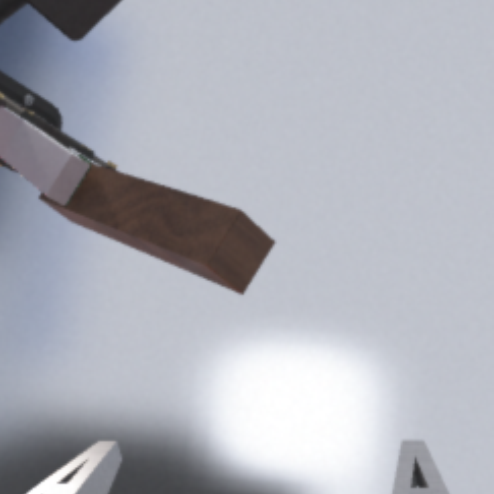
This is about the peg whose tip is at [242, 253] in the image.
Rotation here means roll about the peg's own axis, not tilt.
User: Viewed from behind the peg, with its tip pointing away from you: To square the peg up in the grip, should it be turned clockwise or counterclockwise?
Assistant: clockwise
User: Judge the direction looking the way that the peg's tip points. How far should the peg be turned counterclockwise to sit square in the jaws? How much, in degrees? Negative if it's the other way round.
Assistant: -6
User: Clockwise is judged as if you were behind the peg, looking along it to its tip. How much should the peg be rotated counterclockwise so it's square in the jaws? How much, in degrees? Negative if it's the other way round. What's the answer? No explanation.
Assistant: -6
